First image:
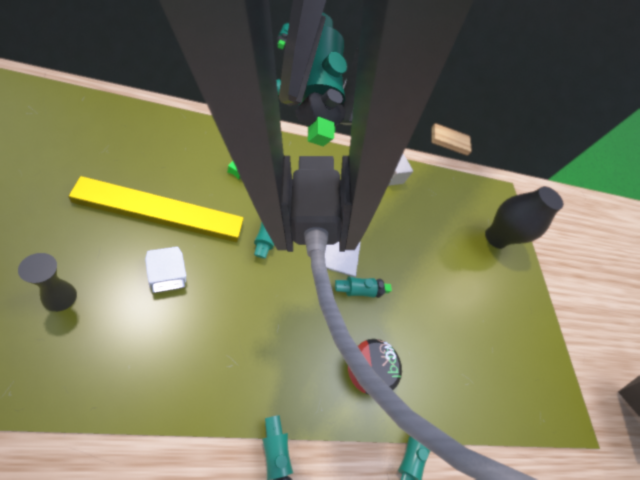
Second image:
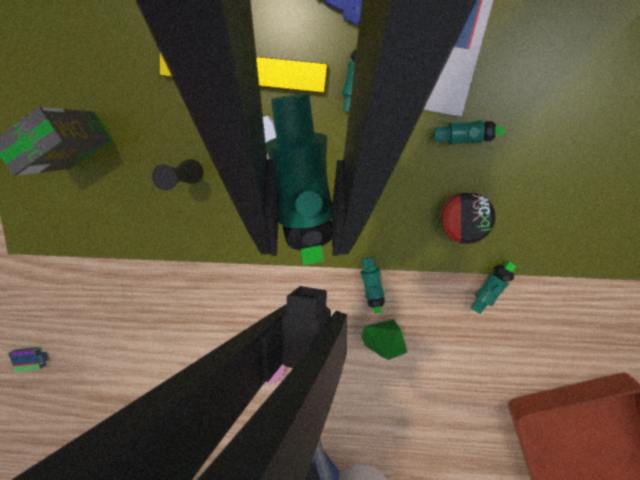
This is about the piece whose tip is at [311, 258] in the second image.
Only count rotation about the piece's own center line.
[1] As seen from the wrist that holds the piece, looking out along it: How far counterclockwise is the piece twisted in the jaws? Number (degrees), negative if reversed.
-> 10

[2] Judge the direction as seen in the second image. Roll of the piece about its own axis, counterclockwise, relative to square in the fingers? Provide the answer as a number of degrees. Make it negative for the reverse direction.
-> 10

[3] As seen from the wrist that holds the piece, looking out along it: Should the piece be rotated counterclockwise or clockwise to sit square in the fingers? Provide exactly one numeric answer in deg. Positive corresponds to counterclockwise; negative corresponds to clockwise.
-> -10

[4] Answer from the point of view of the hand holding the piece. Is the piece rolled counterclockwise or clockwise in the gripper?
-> Counterclockwise
